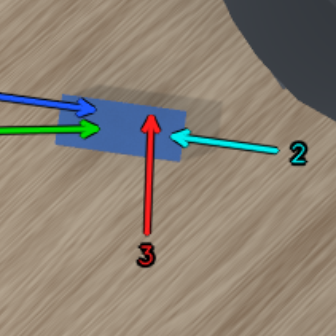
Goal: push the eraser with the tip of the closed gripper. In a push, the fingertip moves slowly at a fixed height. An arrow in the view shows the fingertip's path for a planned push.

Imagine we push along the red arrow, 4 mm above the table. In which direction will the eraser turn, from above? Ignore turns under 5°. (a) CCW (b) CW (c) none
a
